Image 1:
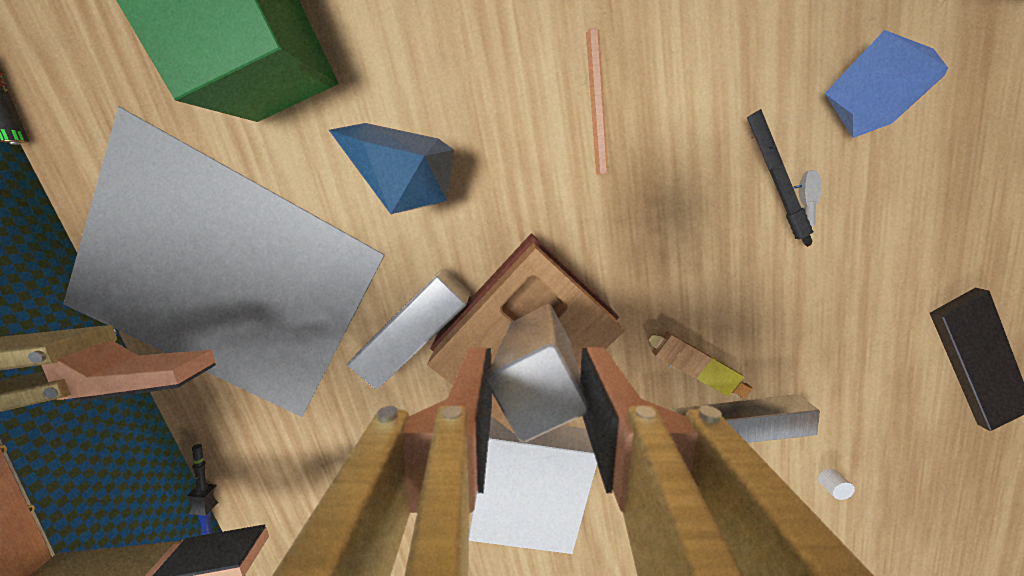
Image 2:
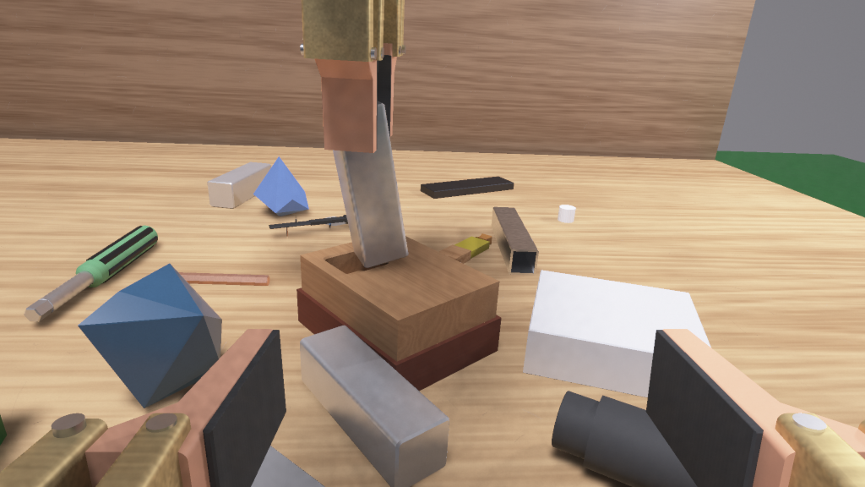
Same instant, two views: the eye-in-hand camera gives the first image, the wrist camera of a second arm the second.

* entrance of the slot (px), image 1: (533, 307)
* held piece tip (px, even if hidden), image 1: (539, 333)
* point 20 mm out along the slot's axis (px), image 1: (536, 321)
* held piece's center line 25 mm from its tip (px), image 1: (539, 346)
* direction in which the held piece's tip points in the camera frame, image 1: [0.09, -0.11, 0.99]
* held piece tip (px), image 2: (381, 254)
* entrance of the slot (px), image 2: (356, 260)
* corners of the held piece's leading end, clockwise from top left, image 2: (355, 252), (393, 241), (407, 256), (366, 268)
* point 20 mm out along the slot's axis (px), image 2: (355, 226)
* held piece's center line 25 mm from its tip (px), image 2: (373, 212)
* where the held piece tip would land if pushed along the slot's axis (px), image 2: (380, 260)
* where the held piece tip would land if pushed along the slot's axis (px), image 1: (539, 331)

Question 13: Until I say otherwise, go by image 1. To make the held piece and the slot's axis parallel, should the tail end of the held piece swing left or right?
right

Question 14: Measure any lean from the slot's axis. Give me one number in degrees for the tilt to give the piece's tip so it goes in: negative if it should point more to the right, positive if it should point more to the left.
+3.2°

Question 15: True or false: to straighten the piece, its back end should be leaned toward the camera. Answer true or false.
false

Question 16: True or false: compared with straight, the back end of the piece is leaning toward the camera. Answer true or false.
true

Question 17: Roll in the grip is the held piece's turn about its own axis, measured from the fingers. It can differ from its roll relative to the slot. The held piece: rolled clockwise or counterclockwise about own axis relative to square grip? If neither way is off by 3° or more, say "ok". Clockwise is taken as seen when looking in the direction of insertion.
counterclockwise

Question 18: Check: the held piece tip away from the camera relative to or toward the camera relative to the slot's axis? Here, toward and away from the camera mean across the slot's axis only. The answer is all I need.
away

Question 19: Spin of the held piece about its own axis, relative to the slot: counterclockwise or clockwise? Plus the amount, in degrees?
clockwise, 18.7°

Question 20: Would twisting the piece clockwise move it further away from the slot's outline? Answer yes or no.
Yes
